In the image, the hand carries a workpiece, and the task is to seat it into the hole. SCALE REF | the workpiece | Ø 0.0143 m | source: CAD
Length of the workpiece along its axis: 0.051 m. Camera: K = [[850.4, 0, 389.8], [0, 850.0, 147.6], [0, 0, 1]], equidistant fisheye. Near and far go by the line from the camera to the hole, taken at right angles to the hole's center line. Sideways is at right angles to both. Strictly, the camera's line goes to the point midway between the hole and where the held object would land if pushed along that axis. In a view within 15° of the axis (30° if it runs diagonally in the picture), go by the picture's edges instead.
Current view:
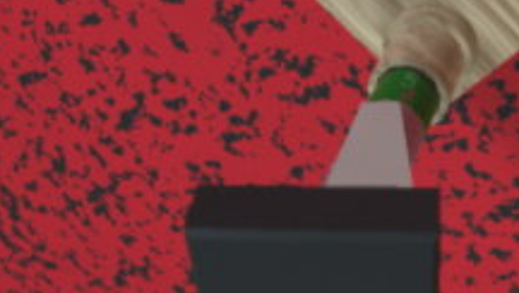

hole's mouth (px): (407, 95)
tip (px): (407, 95)
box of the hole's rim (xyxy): [375, 65, 440, 123]
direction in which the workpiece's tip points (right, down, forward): [0.27, -0.56, 0.78]
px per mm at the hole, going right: 4.4
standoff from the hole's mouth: 3.2 mm
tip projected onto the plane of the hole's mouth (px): (411, 88)
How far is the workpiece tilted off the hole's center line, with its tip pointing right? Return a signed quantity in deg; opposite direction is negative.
0
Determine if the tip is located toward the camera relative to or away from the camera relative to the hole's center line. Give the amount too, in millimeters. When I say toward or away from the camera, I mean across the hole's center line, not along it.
2.1 mm toward
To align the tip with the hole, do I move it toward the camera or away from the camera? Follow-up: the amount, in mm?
2.1 mm away
